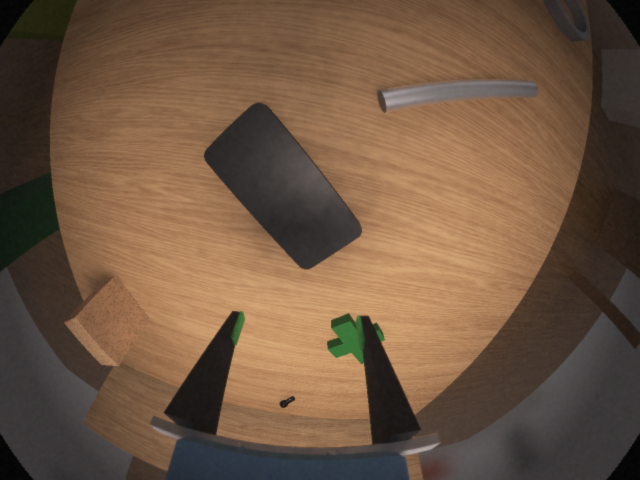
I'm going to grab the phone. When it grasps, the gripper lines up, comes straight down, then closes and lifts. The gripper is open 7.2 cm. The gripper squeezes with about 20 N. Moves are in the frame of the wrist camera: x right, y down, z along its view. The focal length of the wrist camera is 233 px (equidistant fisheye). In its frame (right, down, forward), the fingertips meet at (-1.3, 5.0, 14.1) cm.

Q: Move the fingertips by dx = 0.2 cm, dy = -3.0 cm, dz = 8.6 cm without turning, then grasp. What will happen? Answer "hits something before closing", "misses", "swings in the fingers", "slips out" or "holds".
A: slips out

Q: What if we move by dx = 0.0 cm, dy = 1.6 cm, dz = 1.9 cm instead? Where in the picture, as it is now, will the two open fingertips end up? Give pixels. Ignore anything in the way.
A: (253, 327) and (351, 330)

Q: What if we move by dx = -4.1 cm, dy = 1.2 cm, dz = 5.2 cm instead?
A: (221, 307) and (299, 312)

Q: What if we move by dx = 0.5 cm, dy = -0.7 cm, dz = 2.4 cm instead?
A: (260, 296) and (357, 299)

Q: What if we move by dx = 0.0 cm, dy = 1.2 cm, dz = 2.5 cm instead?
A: (255, 320) and (350, 323)
